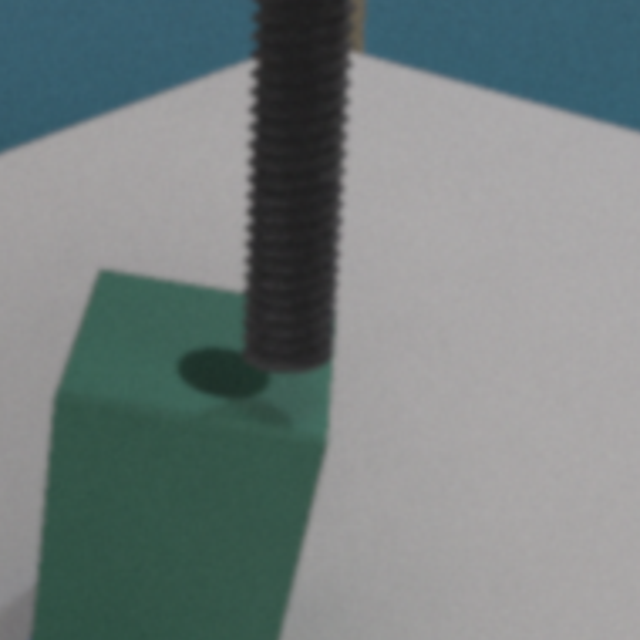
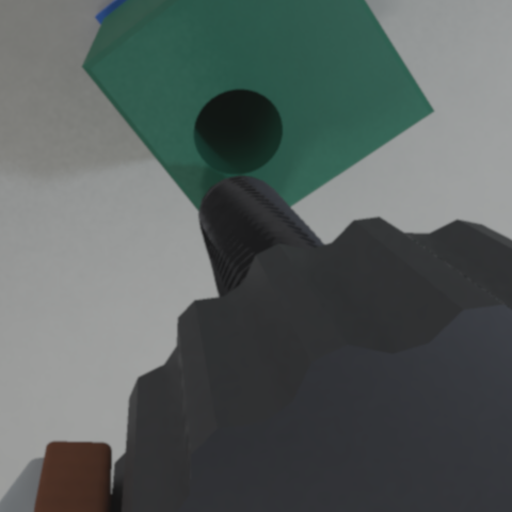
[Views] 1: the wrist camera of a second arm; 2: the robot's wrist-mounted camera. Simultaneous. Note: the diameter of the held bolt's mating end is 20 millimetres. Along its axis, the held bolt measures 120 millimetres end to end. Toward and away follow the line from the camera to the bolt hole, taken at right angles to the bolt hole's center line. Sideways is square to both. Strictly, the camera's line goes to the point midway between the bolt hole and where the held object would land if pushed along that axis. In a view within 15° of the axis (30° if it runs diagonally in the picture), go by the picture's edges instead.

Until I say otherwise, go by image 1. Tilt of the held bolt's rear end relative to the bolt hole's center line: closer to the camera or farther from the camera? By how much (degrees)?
Farther, 6 deg
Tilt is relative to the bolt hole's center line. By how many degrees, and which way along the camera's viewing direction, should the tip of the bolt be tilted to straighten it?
6° away from the camera
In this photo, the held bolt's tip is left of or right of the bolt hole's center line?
Right
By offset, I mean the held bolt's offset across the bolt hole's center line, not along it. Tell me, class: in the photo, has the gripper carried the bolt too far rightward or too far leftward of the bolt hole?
It has carried it too far rightward.
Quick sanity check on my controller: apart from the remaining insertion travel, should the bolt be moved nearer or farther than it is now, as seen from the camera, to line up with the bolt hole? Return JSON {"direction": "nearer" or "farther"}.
{"direction": "farther"}
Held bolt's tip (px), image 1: [287, 356]
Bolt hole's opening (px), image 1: [223, 372]
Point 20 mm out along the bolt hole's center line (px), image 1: [237, 292]
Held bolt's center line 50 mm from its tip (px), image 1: [298, 115]
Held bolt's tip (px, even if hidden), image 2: [240, 215]
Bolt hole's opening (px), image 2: [238, 132]
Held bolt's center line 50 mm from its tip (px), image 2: [280, 287]
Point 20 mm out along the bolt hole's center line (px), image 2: [249, 160]
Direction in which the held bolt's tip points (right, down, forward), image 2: [0.00, -0.20, 0.98]
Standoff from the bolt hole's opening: 12 mm
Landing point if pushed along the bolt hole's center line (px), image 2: [234, 195]
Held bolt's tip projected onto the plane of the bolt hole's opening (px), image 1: [277, 406]
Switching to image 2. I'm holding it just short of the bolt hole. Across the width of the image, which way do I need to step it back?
To the right.
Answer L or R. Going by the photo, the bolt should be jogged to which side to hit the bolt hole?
R
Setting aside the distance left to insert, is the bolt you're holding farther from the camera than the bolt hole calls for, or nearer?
Farther
